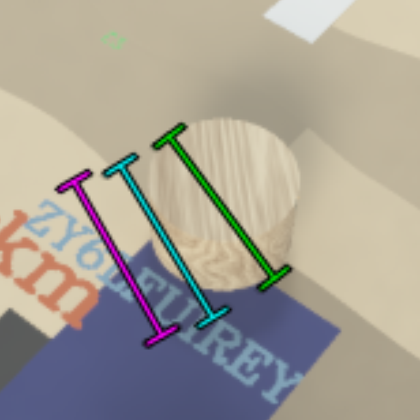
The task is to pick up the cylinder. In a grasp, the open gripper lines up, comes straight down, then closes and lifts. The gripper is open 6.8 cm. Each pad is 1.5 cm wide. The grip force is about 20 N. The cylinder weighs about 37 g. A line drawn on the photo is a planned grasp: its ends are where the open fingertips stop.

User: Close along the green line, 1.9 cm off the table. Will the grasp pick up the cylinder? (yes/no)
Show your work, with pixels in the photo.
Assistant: Open fingertips: [169, 136] and [274, 278]
Way in: clear.
The fingers overlap it by 1.1 cm from their tips.
Width at the pads: 5.0 cm
Once gripped, the pads press on it head-on.
Weight: about 37 g
Center of mass: [222, 204], 0.3 cm horizontally from the middle of where it's gripped
The pads can hold that.
Answer: yes
